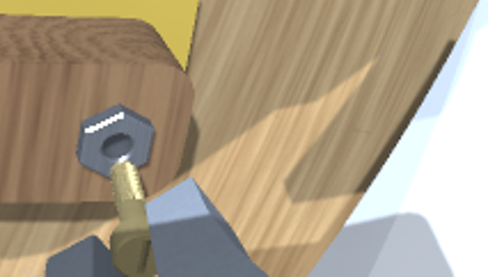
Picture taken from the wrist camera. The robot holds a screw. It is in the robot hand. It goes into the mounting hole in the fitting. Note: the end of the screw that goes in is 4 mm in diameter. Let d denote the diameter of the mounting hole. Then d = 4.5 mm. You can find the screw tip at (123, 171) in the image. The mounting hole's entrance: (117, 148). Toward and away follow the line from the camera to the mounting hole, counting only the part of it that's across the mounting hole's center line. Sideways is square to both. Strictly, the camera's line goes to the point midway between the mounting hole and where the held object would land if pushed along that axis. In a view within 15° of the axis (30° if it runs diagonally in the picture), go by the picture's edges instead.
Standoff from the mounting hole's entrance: 0.002 m
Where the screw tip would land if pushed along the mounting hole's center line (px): (119, 163)
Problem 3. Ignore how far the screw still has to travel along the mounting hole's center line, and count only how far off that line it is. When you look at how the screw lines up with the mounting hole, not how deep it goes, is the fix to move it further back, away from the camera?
No
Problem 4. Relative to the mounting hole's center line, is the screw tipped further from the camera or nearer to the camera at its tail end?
Nearer
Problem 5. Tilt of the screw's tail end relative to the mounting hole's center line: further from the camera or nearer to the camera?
Nearer
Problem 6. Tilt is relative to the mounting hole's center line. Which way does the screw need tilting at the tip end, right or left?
Left
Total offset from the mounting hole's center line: 0.003 m
